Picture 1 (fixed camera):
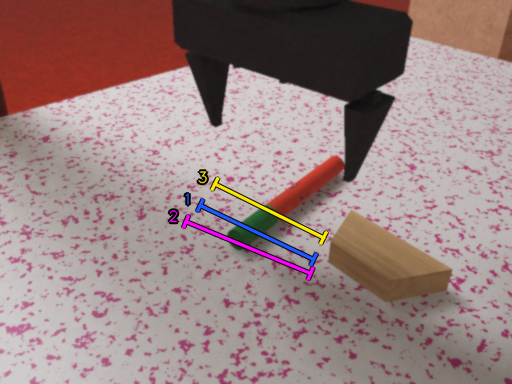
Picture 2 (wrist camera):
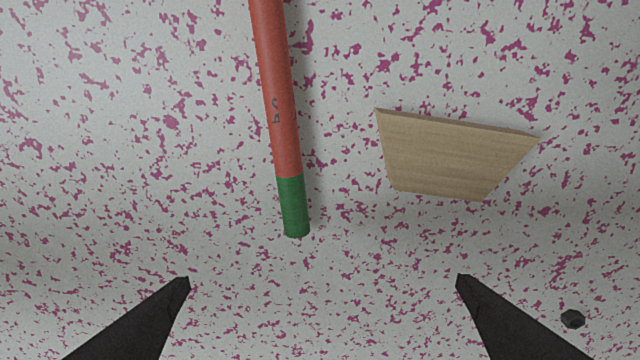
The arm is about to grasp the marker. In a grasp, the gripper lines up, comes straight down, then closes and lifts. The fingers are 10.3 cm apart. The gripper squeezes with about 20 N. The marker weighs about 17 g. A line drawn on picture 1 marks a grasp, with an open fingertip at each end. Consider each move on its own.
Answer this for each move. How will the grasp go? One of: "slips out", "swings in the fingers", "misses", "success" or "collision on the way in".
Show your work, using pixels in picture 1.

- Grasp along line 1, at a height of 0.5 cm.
Open fingertips: (200, 205) and (313, 259)
Way in: clear.
The fingers overlap it by 1.2 cm from their tips.
Width at the pads: 1.5 cm
Once gripped, the pads press on it head-on.
Weight: about 17 g
Center of mass: (291, 198), 5.0 cm horizontally from the middle of where it's gripped
The pads can hold that.
Answer: success

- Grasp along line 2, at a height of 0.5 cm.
Open fingertips: (186, 221) and (310, 273)
Way in: clear.
The fingers overlap it by 1.2 cm from their tips.
Width at the pads: 1.5 cm
Once gripped, the pads press on it head-on.
Weight: about 17 g
Center of mass: (291, 198), 6.8 cm horizontally from the middle of where it's gripped
The pads can hold that.
Answer: success
